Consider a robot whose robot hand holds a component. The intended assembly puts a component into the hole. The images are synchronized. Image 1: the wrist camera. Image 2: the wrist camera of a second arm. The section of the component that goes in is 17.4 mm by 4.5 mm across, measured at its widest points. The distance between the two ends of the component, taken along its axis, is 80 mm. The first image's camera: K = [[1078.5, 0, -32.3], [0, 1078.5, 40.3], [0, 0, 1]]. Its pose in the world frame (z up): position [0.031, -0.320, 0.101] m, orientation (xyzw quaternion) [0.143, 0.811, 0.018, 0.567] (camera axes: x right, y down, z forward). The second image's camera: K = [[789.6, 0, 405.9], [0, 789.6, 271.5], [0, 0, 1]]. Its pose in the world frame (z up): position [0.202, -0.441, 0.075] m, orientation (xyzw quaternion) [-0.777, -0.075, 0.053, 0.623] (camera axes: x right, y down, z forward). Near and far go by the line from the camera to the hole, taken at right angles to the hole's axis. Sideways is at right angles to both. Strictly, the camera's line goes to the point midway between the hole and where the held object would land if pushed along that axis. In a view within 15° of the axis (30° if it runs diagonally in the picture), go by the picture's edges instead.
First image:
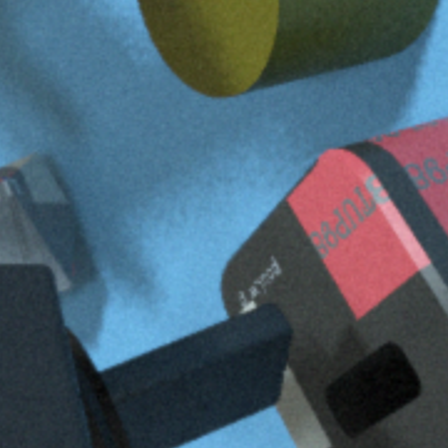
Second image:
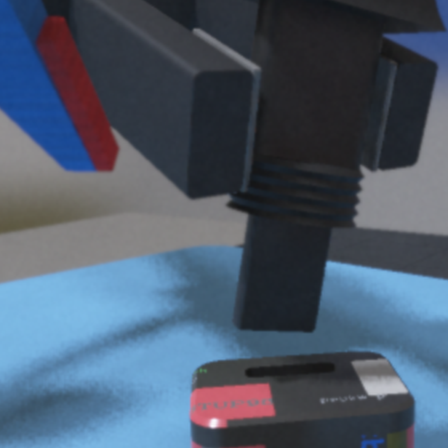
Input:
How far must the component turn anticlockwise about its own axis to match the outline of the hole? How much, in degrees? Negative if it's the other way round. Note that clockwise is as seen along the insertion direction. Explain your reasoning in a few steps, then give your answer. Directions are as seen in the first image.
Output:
Across its leading end, its midline runs from (266, 339) to (286, 368)
Matched to the hole, that would run from (266, 337) to (285, 370)
So it's rolled about 17° anticlockwise
Answer: -17
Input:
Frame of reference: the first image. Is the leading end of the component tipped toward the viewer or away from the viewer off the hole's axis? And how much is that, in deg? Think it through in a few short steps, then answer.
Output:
Leading end at (275, 353)
20 mm back along its center line: (126, 416)
If it were straight, that would be at (132, 405)
The difference has a component of 12.1 px away from the viewer
At about 3.5 px/mm, that's 12.1 / 3.5 = 3.5 mm
Its tail end leans asin(3.5 / 20) = 10° that way, so its leading end points toward the viewer
Answer: 10° toward
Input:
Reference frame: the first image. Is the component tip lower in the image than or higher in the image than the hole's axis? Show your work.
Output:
Leading end at (275, 353), hole at (370, 391)
Gap along the axis ≈ 11.8 mm
Pushed straight in, it lands at (353, 325)
Its miss has a component of 67.8 px toward the top of the picture
Scale that way ≈ 8.75 px/mm
Offset = 67.8 / 8.75 = 7.7 mm
Answer: higher
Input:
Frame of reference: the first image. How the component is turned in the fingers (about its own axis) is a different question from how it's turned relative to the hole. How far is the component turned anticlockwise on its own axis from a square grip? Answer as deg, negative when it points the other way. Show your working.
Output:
Across its leading end, its midline runs from (266, 339) to (286, 368)
Square in the fingers, that would run from (265, 341) to (286, 365)
So it's rolled about 12° clockwise
Answer: -12
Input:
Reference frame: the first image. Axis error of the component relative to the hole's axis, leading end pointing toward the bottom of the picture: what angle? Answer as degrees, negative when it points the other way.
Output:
-2
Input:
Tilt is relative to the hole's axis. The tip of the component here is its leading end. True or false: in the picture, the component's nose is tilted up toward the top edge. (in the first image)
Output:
True
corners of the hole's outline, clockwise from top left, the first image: (320, 391), (394, 335), (427, 391), (348, 442)
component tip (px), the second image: (274, 328)
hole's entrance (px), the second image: (290, 369)
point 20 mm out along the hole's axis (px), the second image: (288, 281)
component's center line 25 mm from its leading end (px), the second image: (292, 209)
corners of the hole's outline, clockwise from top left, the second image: (244, 367), (333, 361), (338, 371), (245, 378)
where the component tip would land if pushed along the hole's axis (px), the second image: (275, 382)
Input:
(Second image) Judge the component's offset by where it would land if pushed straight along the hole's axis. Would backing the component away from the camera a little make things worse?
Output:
No
